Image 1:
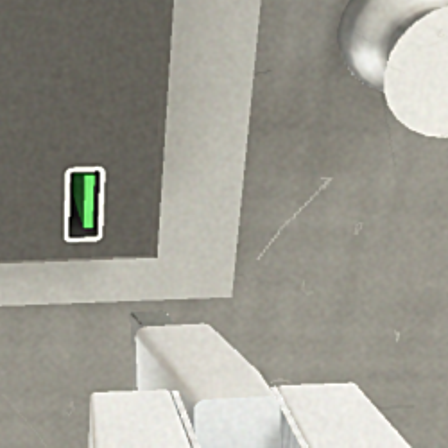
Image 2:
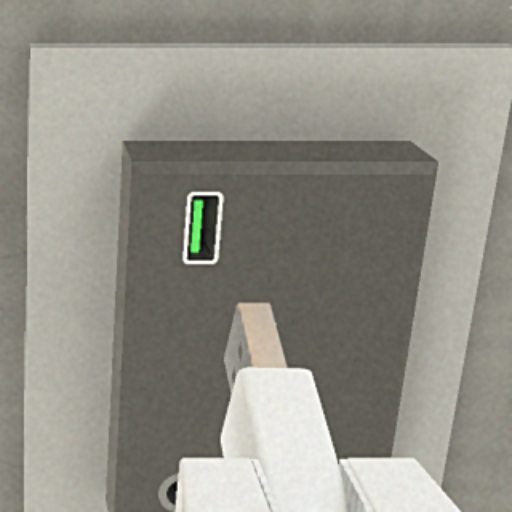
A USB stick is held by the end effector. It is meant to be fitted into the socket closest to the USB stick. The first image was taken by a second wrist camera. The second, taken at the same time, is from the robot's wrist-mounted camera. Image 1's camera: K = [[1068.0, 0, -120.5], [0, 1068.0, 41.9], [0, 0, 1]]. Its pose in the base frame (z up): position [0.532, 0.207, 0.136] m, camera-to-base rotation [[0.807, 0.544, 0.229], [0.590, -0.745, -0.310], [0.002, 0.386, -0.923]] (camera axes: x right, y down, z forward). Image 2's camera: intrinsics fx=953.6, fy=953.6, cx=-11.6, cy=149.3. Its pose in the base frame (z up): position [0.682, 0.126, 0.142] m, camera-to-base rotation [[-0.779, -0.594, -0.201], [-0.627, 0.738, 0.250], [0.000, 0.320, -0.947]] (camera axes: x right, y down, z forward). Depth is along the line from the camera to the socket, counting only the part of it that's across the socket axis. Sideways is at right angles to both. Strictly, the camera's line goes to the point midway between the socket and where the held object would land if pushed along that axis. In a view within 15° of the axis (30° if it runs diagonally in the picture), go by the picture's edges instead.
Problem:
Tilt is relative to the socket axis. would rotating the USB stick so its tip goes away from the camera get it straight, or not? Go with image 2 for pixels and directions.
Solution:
yes
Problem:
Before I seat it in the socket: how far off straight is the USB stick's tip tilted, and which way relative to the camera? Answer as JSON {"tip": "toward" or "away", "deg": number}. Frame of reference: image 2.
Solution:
{"tip": "toward", "deg": 18}
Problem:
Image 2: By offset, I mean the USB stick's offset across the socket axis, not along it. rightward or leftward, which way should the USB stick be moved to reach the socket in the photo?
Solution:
rightward
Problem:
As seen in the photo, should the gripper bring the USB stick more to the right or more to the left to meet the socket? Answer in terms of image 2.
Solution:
It should bring it more to the right.
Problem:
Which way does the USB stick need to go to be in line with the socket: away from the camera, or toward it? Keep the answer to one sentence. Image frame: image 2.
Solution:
It needs to go away from the camera.
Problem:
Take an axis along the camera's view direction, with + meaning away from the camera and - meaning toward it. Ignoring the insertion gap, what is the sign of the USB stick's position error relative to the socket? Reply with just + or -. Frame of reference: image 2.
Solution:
-
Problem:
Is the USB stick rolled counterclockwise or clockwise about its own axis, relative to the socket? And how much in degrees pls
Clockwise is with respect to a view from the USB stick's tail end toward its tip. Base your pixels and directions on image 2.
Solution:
0°
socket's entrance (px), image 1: (84, 204)
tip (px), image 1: (148, 356)
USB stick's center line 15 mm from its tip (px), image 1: (182, 399)
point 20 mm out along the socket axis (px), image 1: (109, 278)
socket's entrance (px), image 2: (202, 228)
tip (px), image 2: (246, 331)
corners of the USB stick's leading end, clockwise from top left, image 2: (236, 301), (270, 302), (255, 359), (223, 358)
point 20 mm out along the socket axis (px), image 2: (230, 279)
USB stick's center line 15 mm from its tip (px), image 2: (268, 424)
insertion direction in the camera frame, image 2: [0.00, -0.32, 0.95]
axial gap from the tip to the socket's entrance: 36.6 mm
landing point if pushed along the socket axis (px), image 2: (192, 226)
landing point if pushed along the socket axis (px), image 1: (95, 206)
